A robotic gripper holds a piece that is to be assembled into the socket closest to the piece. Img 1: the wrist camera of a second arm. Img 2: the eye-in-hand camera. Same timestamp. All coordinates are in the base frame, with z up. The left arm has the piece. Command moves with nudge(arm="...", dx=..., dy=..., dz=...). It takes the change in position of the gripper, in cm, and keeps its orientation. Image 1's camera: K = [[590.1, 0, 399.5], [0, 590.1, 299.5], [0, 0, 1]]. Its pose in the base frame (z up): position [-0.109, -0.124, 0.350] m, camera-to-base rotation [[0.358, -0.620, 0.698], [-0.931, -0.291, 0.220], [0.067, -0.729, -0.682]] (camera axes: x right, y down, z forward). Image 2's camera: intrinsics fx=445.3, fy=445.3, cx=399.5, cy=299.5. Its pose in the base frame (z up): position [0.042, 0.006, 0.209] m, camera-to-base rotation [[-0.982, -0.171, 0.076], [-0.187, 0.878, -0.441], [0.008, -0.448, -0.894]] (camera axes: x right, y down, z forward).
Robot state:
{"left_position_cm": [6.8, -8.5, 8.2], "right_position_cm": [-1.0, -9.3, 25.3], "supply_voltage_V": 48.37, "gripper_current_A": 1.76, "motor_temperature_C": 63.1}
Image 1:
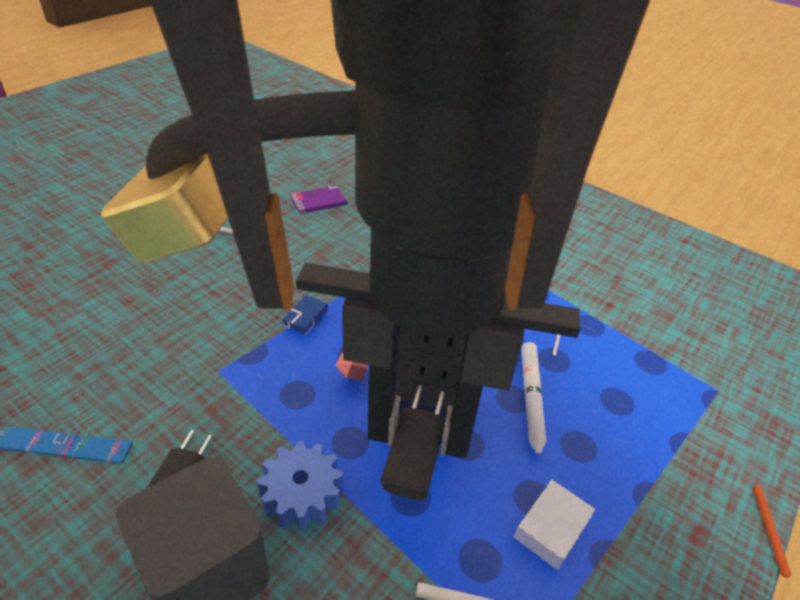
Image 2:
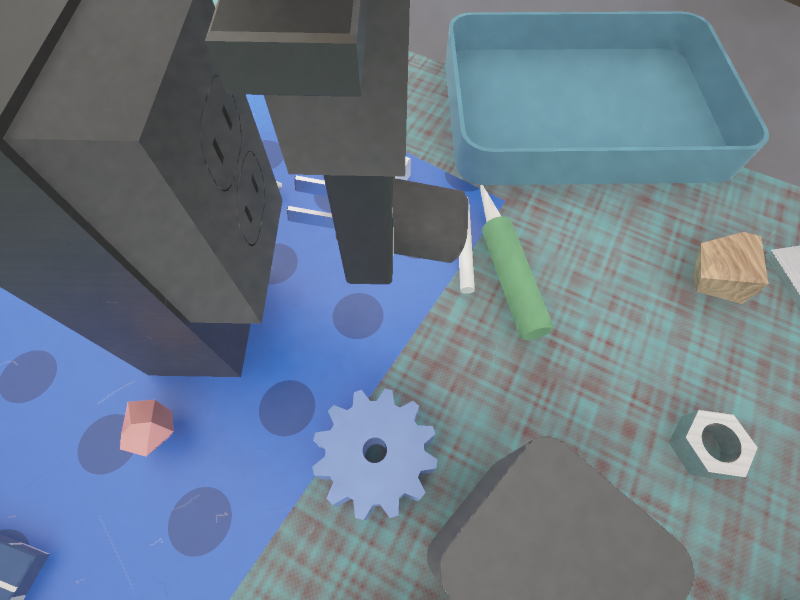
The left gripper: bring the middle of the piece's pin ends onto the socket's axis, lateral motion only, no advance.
nudge(arm="left", dx=0.0, dy=0.1, dz=0.0)

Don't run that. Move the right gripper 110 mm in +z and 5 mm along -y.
nudge(arm="right", dx=0.0, dy=-0.5, dz=11.0)
